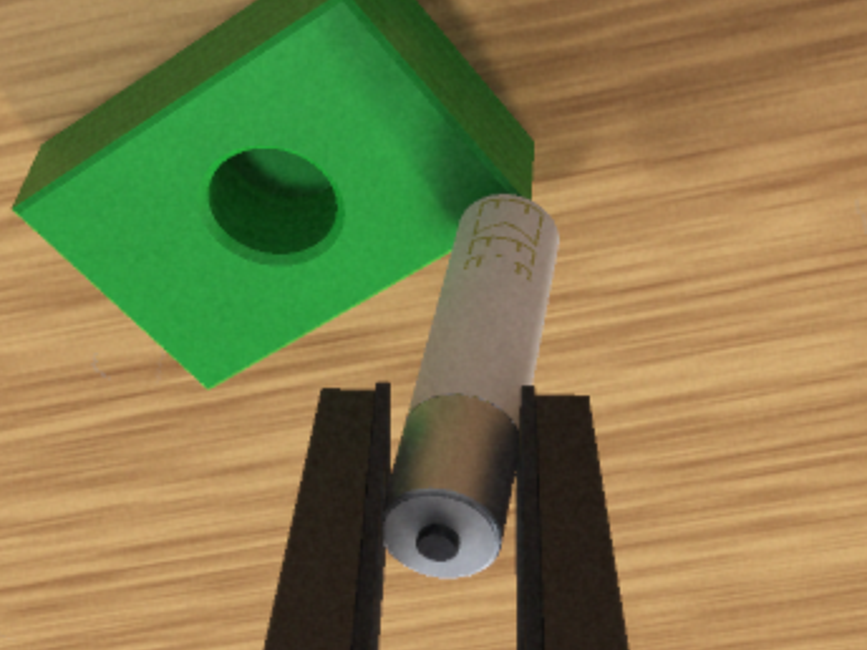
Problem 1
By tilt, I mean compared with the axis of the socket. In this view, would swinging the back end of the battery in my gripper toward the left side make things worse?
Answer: Yes
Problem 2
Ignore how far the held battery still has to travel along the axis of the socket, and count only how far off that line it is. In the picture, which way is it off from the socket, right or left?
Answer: right
